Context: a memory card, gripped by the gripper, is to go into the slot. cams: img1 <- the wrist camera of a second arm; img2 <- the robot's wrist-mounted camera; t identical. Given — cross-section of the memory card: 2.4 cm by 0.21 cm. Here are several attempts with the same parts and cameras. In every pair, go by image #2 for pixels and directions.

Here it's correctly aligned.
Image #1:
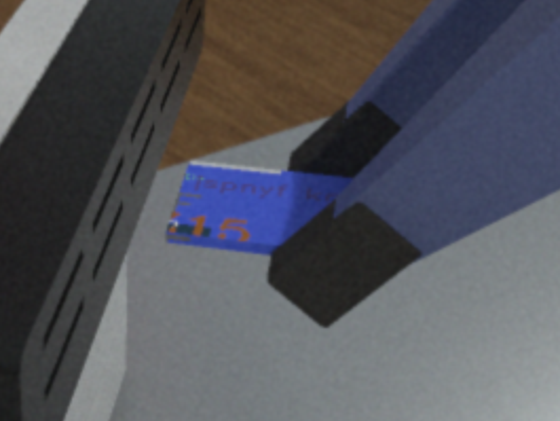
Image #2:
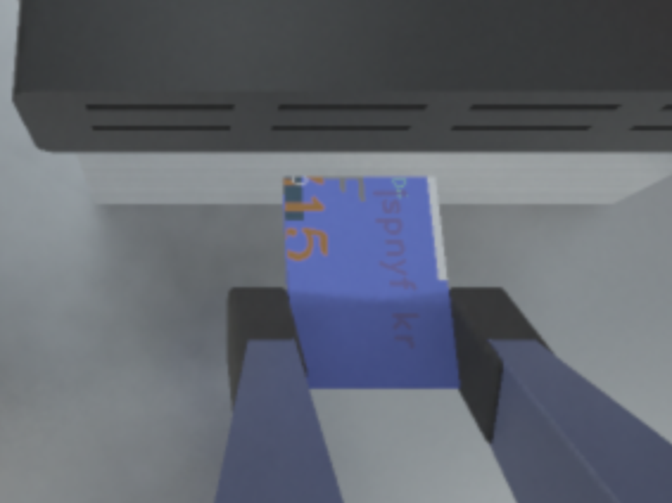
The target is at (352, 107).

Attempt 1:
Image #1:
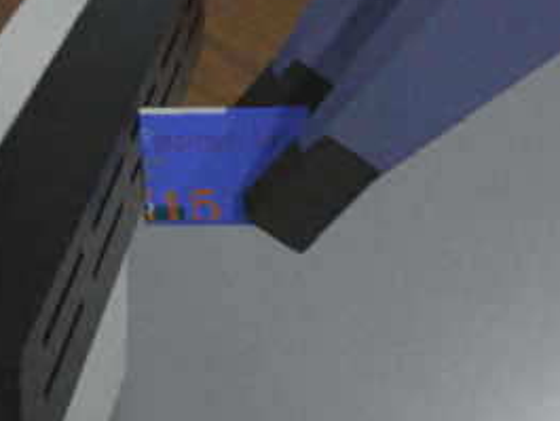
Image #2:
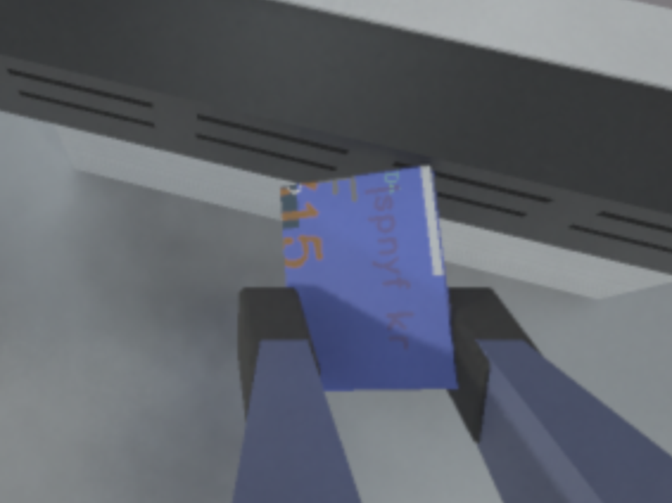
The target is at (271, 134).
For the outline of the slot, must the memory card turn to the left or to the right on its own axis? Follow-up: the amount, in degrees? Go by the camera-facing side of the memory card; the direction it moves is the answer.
28° right
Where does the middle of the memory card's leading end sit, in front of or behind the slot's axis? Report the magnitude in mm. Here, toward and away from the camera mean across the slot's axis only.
3.6 mm behind
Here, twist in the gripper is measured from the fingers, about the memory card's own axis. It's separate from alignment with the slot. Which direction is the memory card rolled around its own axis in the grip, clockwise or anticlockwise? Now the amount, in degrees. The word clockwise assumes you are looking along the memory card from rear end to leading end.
29° anticlockwise
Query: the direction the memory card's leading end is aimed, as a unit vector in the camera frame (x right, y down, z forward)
[-0.03, -0.95, 0.30]

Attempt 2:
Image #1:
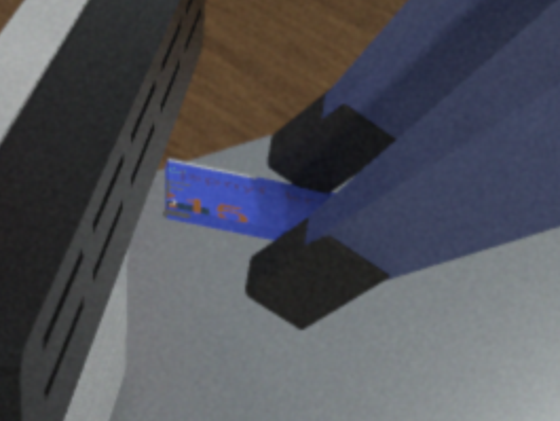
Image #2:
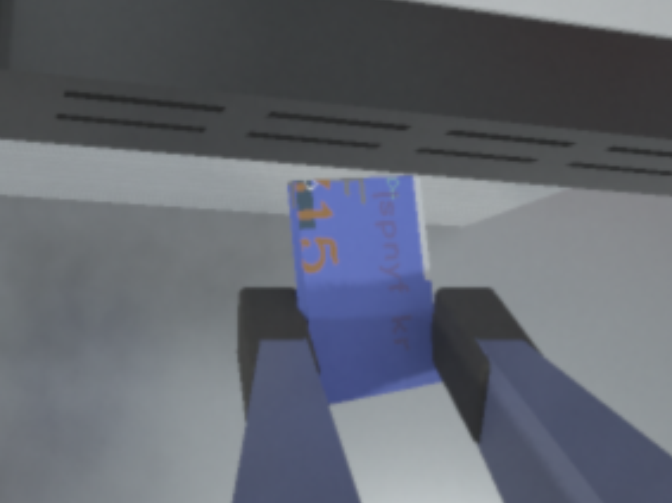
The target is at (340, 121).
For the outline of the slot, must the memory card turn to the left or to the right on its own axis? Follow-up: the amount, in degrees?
11° left
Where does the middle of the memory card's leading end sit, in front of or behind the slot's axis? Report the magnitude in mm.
0.9 mm in front
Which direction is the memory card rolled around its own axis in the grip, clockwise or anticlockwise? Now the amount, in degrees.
27° clockwise
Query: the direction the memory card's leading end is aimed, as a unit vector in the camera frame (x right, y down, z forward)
[-0.07, -0.99, 0.13]
